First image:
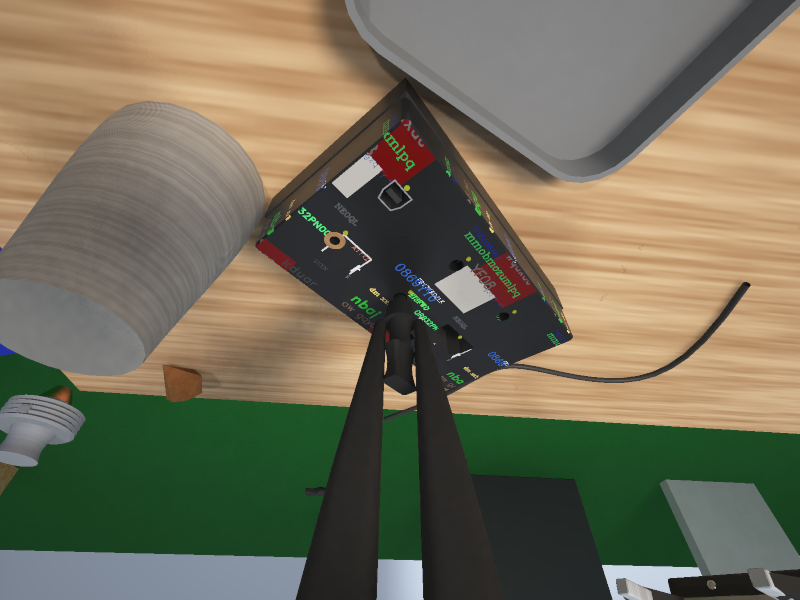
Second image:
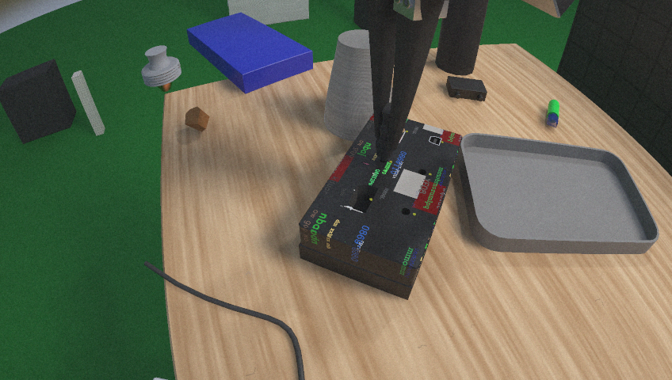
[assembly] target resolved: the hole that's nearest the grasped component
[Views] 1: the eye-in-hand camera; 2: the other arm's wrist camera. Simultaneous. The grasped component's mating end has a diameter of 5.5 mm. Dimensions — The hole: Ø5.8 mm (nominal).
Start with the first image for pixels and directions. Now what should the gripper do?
It's lined up and straight, so push it straight in.
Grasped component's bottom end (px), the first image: (399, 298)
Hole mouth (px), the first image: (400, 297)
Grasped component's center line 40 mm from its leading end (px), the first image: (399, 376)
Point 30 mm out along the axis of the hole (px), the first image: (400, 353)
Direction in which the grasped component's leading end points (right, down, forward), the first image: [0.00, -0.71, 0.71]
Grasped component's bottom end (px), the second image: (383, 159)
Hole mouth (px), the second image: (383, 159)
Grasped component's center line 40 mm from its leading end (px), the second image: (389, 112)
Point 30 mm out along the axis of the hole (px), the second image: (387, 125)
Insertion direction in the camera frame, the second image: [-0.01, 0.69, 0.73]
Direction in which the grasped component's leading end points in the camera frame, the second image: [-0.01, 0.69, 0.73]
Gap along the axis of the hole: 0.4 mm
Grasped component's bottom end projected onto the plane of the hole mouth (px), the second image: (383, 159)
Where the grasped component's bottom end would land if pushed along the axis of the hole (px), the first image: (399, 297)
